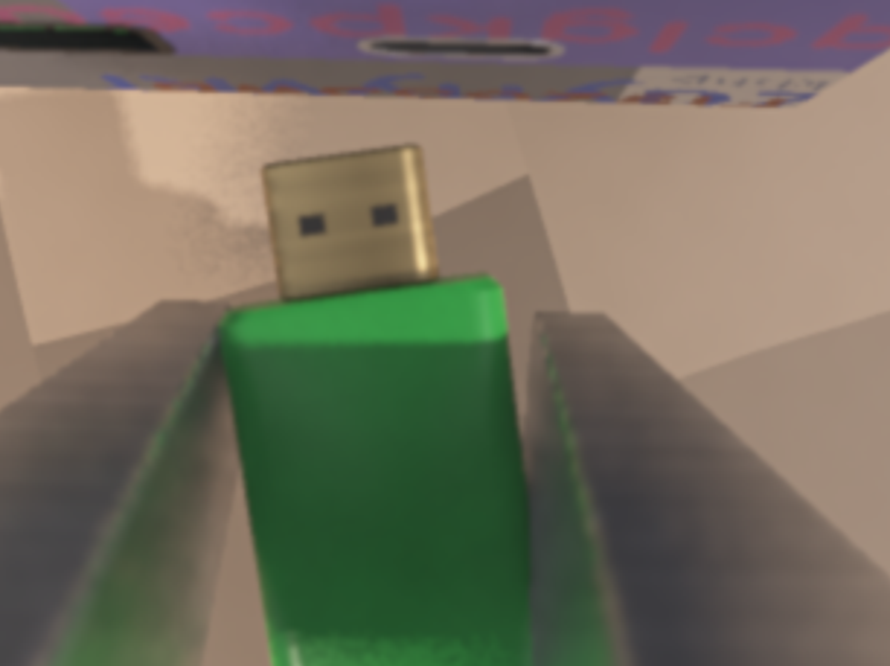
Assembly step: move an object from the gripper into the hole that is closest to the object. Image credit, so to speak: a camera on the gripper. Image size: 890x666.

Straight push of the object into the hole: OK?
No. Swing the object's back end 10° left and 4° towards the camera, pivoting on its tip. Move the object 5.8 mm right and 3.0 mm towards the camera. Then slide it straight in.
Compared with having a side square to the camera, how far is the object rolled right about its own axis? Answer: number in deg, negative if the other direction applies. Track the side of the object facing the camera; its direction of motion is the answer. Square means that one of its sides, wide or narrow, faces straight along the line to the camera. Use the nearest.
-3
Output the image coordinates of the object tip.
[340, 154]
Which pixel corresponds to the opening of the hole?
[460, 47]
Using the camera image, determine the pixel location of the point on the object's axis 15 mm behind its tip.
[381, 443]
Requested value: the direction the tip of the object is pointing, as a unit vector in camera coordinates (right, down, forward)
[-0.13, -0.98, -0.13]
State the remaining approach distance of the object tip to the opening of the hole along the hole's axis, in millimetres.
4.9 mm
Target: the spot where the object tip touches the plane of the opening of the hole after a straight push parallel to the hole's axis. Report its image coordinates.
[343, 55]
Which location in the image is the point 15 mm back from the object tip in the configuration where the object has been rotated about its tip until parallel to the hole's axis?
[332, 449]
